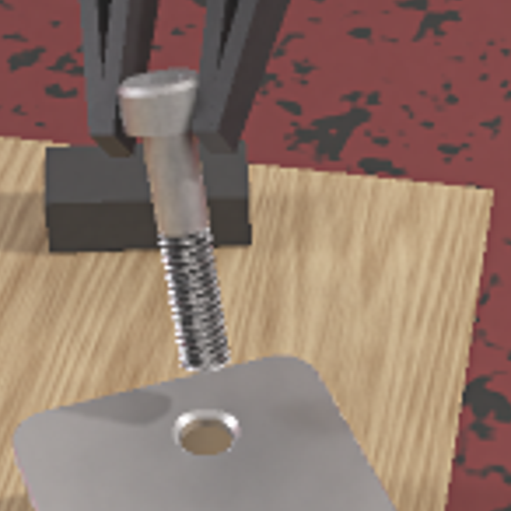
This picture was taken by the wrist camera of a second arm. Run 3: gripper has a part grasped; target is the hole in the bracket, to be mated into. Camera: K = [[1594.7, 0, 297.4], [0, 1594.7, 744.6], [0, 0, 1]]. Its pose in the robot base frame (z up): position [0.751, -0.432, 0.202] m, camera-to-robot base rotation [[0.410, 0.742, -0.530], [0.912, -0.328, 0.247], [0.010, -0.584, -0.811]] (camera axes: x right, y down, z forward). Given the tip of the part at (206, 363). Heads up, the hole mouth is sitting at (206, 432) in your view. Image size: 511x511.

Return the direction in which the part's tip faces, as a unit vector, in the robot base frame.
[0.35, -0.01, -0.94]
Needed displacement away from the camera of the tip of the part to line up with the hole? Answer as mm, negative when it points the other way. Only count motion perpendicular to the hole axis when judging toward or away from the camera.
-5
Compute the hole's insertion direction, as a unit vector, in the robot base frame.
[0.00, 0.00, -1.00]
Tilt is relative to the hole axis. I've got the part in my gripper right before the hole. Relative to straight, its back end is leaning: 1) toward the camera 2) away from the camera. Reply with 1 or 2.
2
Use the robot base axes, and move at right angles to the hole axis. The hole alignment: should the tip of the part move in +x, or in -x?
+x
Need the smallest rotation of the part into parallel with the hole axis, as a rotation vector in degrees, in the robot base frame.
[1, 20, 0]
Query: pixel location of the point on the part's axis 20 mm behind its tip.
(185, 235)
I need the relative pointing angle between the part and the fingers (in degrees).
41
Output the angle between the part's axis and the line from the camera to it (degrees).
69
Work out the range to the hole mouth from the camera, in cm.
25.8 cm
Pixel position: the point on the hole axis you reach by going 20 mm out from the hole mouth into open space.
(201, 332)
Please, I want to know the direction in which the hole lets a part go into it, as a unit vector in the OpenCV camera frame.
[-0.01, 0.58, 0.81]
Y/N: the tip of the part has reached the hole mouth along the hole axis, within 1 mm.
no
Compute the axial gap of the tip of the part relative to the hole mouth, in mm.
9
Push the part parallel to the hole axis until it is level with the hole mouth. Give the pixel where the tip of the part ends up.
(208, 408)
